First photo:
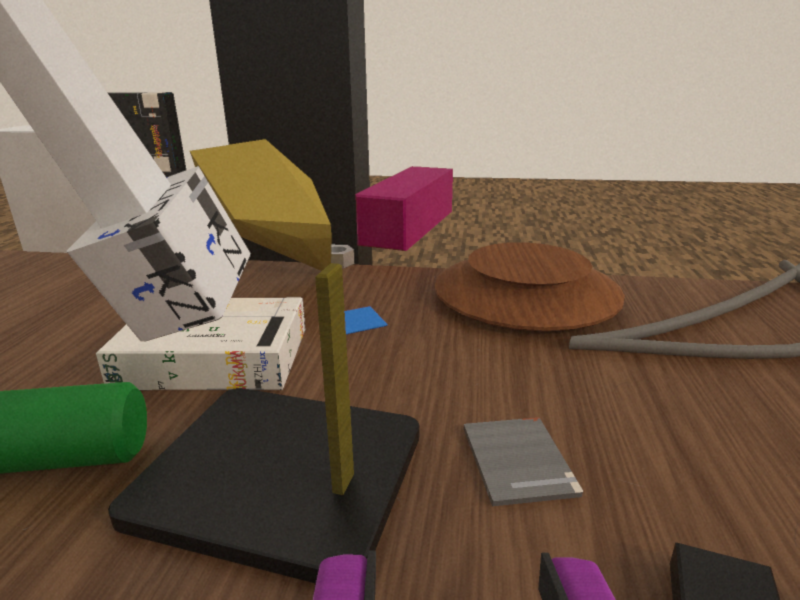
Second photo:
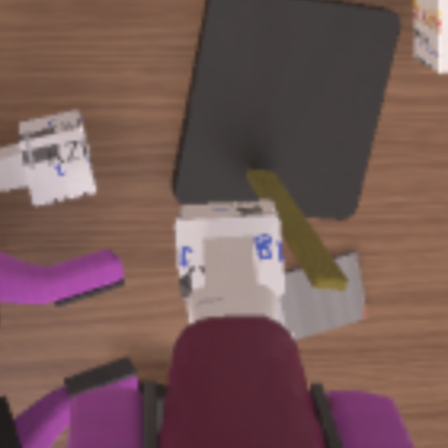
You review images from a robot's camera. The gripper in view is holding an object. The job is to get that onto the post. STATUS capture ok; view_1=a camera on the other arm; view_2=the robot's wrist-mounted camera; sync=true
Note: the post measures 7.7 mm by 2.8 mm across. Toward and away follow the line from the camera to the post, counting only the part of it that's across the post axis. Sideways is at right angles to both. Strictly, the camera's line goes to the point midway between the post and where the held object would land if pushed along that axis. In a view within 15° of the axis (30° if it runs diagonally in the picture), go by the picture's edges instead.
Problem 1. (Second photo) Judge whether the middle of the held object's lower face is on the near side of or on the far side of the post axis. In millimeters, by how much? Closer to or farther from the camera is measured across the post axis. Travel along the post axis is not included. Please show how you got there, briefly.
The second photo: leading end at [228, 238], post at [331, 285]
The first photo: leading end at [199, 295], post at [328, 268]
Let g be the gap along the axis, d the offset away from the second photo's camera, and s the offset to the right in the second photo
s ≈ -14.4 mm
In the second photo it looks -18.6 mm out along the axis: 0.62 g + 0.79 d + 0.05 s = -18.6
In the first photo it looks -3.2 mm out along the axis: 0.94 g + 0.09 d + 0.34 s = -3.2
Solving: g = 4.3 mm, d = -26.0 mm
Final answer: Near side, 26.0 mm
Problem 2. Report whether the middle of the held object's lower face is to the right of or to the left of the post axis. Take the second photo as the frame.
Left
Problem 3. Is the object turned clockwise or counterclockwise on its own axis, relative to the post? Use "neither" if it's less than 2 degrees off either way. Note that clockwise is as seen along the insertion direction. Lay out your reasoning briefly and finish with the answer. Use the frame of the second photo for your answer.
Across its leading end, its midline runs from [181, 241] to [275, 235]
Matched to the post, that would run from [182, 229] to [275, 247]
So it's rolled about 14° counterclockwise
Final answer: Counterclockwise
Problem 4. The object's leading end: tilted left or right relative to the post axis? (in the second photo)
Right
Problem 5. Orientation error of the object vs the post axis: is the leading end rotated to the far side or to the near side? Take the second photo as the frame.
Far side
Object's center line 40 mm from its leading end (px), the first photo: [31, 52]
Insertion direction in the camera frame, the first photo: [0.01, 0.91, 0.41]
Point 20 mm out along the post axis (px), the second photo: [368, 341]
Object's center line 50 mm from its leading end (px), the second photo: [232, 309]
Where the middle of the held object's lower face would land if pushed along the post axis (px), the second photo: [223, 228]
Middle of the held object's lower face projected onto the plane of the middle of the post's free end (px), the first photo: [203, 317]
